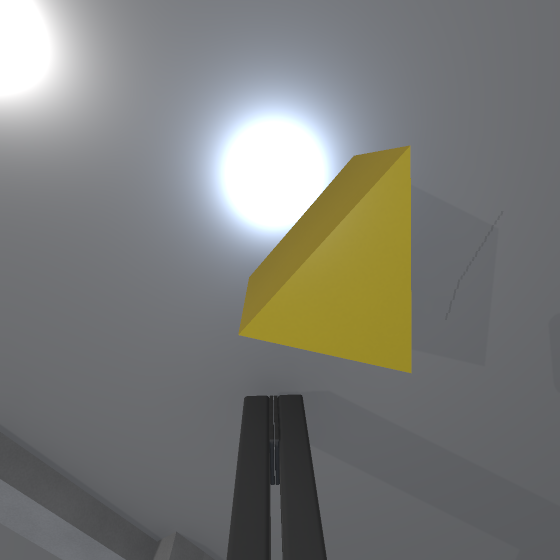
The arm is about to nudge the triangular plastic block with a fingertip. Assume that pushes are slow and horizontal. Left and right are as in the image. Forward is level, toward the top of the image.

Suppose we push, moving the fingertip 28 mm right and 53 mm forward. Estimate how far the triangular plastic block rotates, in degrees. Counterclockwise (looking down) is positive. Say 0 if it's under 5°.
29

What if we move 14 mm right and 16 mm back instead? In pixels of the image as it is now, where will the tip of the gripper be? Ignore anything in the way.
[311, 446]

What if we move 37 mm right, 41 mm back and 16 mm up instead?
[376, 534]
